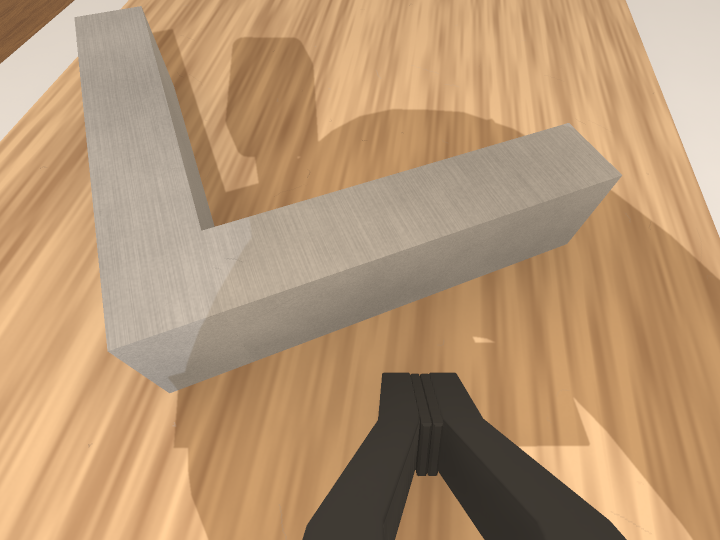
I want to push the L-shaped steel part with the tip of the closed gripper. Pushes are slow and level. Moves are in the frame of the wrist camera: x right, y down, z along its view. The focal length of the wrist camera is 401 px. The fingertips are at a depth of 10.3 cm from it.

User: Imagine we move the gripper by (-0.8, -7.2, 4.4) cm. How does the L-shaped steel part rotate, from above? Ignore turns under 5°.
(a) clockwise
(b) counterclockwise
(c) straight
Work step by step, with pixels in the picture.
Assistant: The push goes from (417, 397) to (379, 163).
In the picture, it goes mostly up.
The center of mass is at (264, 198). Projected to the push's height, it's at (269, 217).
The push's line passes right of the center of mass.
Pushing up, right of the center of mass, turns it counterclockwise.
Answer: b
